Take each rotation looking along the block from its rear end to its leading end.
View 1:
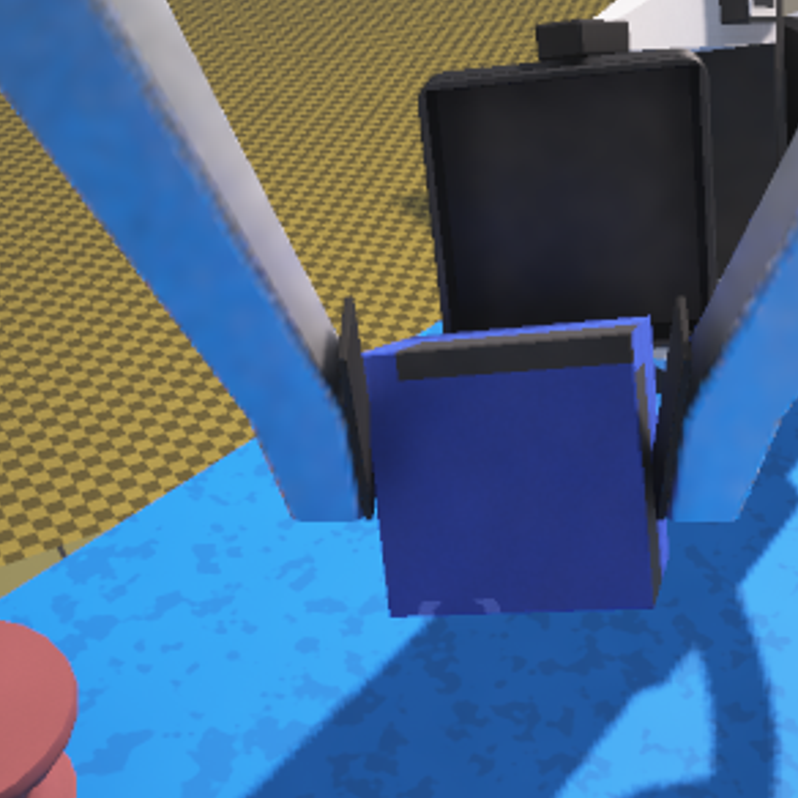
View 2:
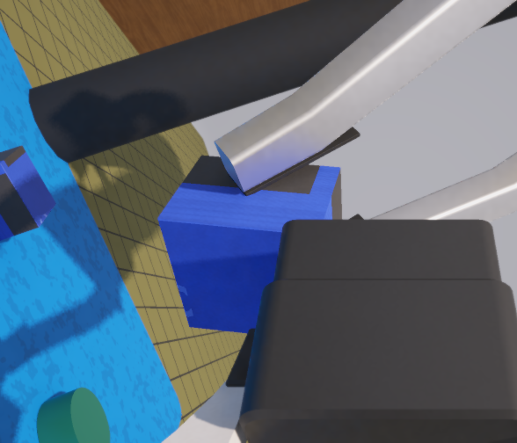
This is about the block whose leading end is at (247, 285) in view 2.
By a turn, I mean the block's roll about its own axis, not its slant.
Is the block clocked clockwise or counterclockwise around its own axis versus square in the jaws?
Counterclockwise
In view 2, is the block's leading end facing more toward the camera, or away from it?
Toward
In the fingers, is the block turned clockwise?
No
